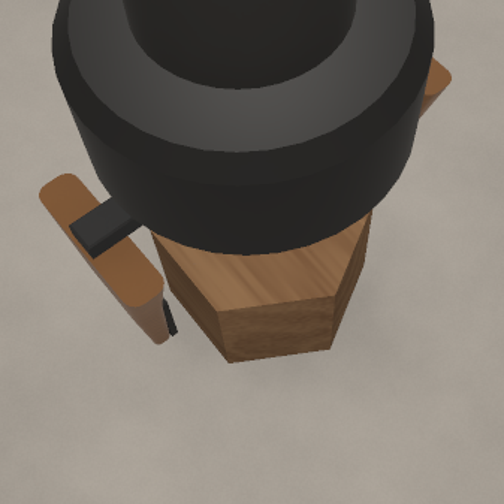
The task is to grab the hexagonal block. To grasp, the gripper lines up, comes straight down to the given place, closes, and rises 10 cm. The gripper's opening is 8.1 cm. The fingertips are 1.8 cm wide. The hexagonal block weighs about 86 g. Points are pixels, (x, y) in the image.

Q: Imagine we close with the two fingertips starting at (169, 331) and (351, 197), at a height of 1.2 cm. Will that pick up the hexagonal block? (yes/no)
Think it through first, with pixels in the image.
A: Way in: clear.
The fingers overlap it by 3.3 cm from their tips.
Width at the pads: 6.0 cm
Once gripped, the pads press on it head-on.
Weight: about 86 g
Center of mass: (265, 248), 0.1 cm horizontally from the middle of where it's gripped
The pads can hold that.
Answer: yes
